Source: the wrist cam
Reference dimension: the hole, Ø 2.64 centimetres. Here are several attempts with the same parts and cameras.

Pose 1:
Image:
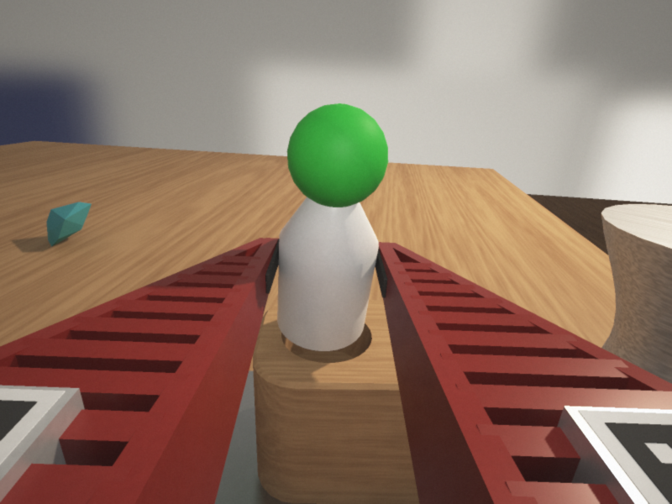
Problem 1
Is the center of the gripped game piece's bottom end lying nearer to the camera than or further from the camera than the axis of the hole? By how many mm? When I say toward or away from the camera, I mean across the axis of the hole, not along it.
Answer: nearer, 0.1 mm

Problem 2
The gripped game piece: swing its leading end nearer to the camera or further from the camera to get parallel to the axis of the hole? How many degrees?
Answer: nearer, 10 degrees
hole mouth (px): [326, 333]

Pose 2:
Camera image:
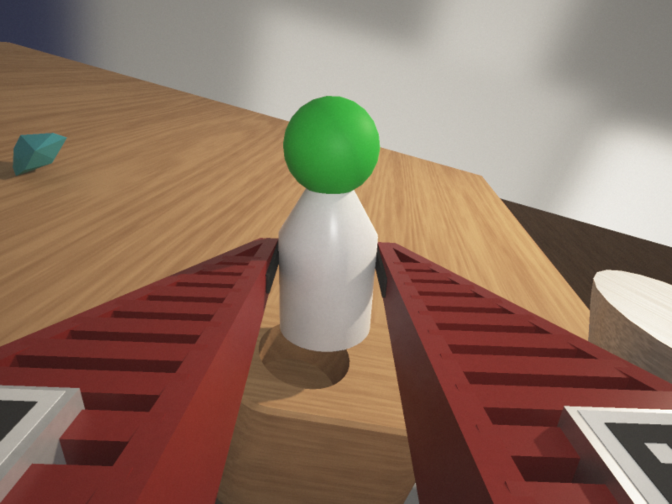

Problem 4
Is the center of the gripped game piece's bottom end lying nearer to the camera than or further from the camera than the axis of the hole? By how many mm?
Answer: further, 1.9 mm

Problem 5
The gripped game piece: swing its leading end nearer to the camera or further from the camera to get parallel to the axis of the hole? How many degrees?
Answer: further, 3 degrees
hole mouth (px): [305, 352]
